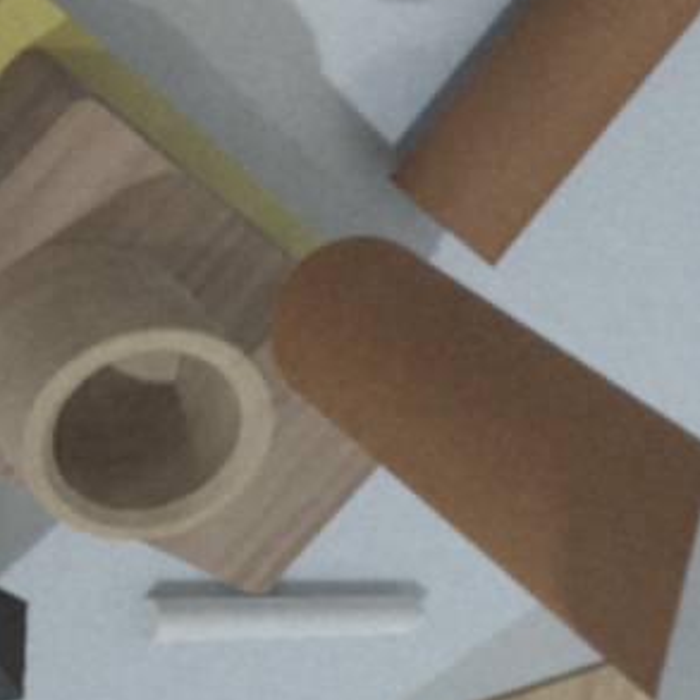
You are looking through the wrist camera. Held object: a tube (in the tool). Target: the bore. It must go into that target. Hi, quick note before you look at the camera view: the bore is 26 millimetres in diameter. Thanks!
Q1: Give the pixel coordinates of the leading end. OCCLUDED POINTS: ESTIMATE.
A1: [360, 326]
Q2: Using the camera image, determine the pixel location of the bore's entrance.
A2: [157, 440]
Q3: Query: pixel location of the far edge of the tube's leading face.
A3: [410, 387]
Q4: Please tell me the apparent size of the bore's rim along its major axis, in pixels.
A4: 195
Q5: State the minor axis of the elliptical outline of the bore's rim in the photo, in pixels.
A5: 154
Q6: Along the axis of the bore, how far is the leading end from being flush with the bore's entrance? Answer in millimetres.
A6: 11 mm
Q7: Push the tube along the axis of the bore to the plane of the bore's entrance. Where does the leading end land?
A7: [320, 288]
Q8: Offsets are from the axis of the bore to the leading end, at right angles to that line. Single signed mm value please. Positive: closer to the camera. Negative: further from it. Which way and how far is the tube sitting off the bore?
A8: 3
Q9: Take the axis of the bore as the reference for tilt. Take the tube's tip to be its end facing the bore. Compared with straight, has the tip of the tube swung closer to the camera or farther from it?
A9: farther
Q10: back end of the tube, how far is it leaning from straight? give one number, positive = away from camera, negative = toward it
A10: -8.0°
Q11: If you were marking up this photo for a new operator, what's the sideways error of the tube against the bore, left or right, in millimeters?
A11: Right, 31 mm
